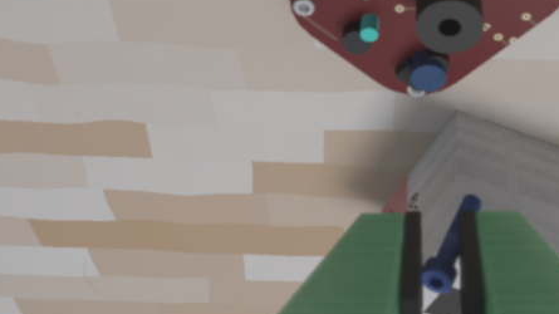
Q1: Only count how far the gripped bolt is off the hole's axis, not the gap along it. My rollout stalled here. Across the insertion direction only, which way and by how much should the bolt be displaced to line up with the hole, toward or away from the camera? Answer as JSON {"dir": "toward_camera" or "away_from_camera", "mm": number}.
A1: {"dir": "toward_camera", "mm": 2}
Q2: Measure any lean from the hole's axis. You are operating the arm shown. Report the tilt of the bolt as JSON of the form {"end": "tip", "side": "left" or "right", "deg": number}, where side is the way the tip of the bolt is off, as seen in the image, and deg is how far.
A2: {"end": "tip", "side": "right", "deg": 20}
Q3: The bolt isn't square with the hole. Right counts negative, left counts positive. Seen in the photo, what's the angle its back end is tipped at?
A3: 20°
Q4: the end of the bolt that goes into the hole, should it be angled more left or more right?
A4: left
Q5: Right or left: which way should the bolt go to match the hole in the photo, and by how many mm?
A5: Left, 2 mm
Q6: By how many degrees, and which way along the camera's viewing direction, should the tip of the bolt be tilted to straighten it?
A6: 8° toward the camera
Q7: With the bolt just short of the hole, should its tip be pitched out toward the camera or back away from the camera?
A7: Out toward the camera
